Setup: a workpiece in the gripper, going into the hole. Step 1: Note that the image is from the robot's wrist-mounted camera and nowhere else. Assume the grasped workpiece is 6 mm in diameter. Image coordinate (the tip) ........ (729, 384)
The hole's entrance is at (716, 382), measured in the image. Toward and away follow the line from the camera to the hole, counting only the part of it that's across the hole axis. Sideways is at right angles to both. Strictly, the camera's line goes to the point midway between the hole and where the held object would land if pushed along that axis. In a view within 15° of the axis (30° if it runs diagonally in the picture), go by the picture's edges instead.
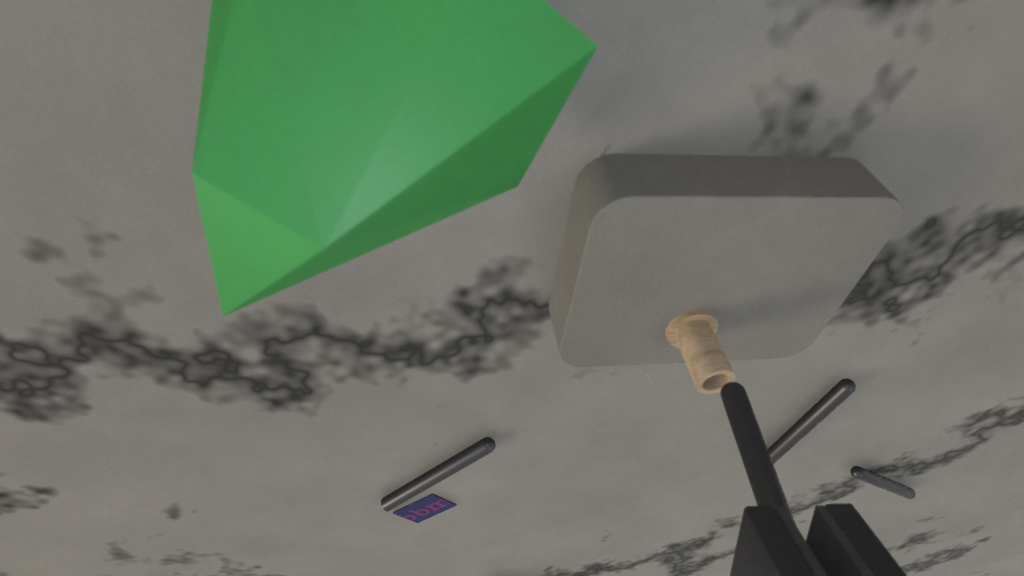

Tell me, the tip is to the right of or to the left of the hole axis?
right
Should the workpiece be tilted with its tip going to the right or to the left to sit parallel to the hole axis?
left
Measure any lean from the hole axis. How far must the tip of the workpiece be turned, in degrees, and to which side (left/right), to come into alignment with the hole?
5 degrees, left
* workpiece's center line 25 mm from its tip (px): (764, 480)
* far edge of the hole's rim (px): (719, 388)
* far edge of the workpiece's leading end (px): (731, 386)
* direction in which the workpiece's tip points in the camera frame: [-0.03, -0.72, 0.70]
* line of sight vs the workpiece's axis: 59 degrees
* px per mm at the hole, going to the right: 4.2
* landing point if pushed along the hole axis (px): (727, 380)
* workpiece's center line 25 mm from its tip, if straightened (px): (775, 479)
